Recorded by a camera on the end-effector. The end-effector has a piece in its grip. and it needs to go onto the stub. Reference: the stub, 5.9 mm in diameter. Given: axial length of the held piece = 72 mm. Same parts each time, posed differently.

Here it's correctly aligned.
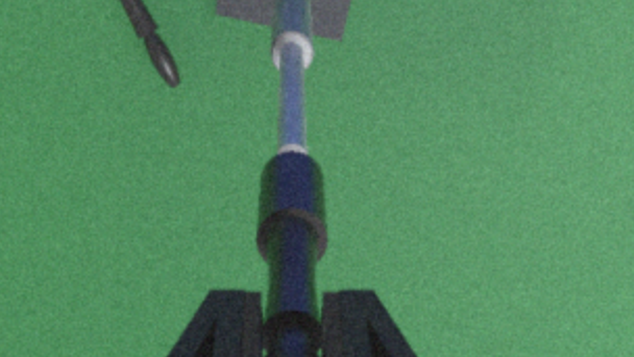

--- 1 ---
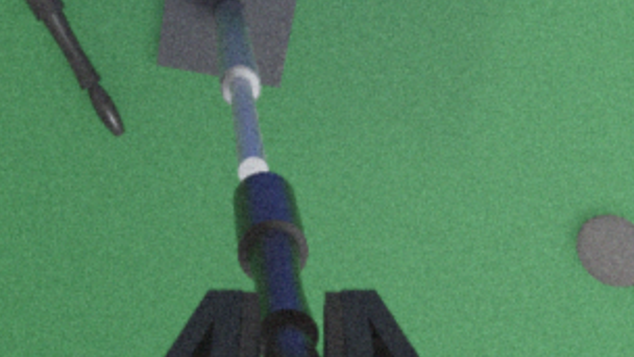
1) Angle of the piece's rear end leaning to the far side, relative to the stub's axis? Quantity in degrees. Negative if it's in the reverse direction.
0
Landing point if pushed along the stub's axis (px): [259, 171]
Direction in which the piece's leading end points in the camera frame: [-0.09, -0.50, 0.86]

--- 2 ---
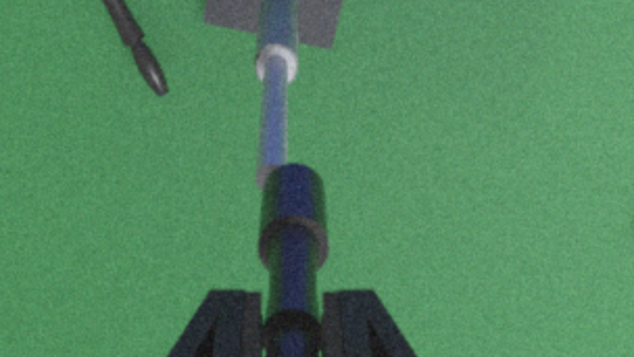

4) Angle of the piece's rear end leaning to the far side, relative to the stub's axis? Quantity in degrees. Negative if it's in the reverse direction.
-3
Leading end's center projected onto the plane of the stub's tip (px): [293, 184]
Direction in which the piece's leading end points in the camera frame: [0.01, -0.53, 0.85]
